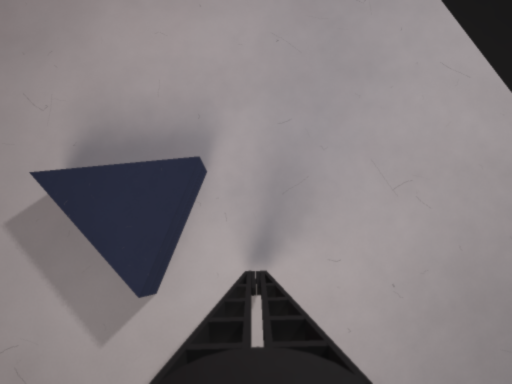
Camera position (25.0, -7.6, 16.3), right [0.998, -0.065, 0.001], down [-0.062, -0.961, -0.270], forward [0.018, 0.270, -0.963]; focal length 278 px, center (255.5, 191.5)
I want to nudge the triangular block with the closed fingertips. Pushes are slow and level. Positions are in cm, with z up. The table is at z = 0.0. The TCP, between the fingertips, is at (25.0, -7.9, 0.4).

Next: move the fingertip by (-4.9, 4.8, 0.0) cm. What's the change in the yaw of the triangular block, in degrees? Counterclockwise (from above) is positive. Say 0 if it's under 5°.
14

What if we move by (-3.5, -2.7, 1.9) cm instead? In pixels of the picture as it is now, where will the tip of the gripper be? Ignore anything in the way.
(181, 342)

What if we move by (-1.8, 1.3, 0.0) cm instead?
(221, 252)

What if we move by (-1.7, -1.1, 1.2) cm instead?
(223, 300)
